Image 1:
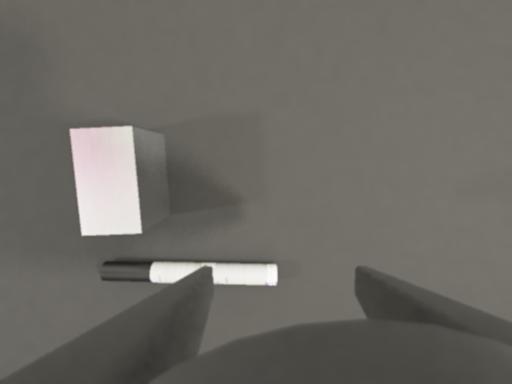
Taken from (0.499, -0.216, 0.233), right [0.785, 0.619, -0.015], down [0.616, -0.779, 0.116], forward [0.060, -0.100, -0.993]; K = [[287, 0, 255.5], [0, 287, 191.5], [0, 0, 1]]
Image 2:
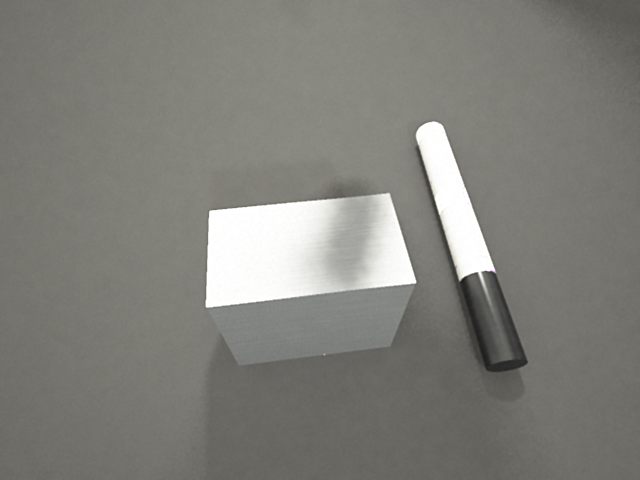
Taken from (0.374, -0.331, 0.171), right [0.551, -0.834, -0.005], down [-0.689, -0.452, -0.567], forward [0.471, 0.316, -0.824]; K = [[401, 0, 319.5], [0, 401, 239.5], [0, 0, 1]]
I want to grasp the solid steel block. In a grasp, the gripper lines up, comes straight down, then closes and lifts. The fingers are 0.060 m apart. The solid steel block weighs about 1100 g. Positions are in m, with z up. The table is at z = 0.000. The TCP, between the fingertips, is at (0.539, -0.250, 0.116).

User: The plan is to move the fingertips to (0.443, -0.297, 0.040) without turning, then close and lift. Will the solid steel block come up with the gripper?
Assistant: Yes.

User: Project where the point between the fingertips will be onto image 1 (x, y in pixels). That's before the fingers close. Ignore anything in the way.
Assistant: (121, 201)

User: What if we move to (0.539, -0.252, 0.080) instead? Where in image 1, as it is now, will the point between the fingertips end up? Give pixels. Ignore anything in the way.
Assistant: (276, 255)

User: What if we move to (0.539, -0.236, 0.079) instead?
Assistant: (294, 232)

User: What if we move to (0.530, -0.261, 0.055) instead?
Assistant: (253, 244)

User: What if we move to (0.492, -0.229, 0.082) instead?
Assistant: (232, 170)

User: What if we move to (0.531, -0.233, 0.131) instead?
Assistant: (300, 250)

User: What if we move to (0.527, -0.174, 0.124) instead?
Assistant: (389, 114)

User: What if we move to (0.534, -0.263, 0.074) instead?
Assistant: (256, 261)
